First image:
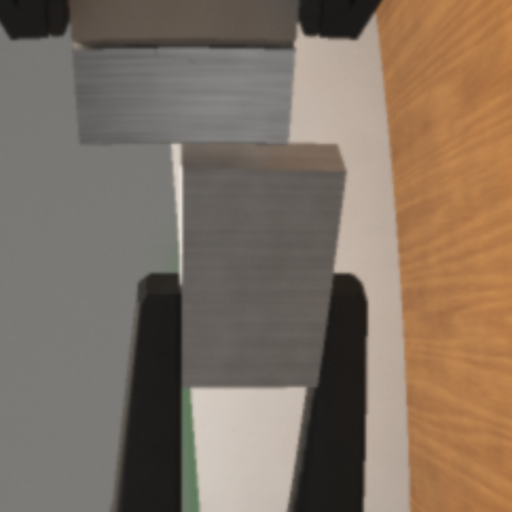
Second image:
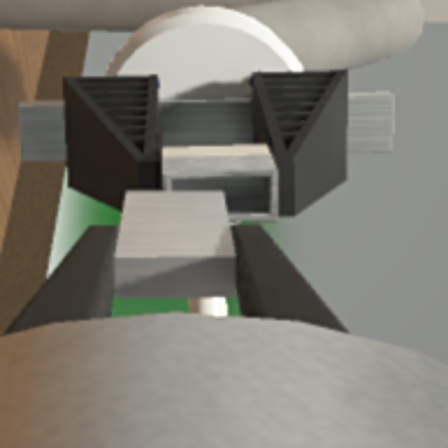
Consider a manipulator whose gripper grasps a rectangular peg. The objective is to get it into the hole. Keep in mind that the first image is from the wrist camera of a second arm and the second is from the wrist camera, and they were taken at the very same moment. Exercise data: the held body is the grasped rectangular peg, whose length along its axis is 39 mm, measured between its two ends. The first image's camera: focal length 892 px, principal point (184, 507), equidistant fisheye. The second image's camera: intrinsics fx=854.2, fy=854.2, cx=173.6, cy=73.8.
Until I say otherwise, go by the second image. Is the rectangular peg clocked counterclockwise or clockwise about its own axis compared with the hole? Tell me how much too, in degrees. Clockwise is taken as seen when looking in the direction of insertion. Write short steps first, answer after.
Across its leading end, its midline runs from (126, 208) to (222, 207)
Matched to the hole, that would run from (126, 209) to (222, 206)
So it's rolled about 1° clockwise
Answer: clockwise, 1°
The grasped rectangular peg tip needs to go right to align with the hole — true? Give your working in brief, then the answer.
Leading end at (174, 208), hole at (220, 197)
Gap along the axis ≈ 4.2 mm
Pushed straight in, it lands at (174, 202)
Its miss has a component of 45.5 px left
Scale that way ≈ 4.4 px/mm
Offset = 45.5 / 4.4 = 10.3 mm
Answer: yes
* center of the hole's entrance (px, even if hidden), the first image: (184, 123)
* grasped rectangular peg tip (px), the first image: (262, 155)
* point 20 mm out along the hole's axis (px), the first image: (184, 247)
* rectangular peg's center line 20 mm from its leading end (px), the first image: (254, 275)
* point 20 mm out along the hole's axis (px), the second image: (225, 226)
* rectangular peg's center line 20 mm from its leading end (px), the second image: (175, 239)
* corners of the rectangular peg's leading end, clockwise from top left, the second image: (126, 191), (223, 191), (222, 224), (127, 225)
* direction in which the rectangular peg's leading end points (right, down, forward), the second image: [0.00, -0.16, 0.99]
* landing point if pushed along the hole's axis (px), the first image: (263, 127)
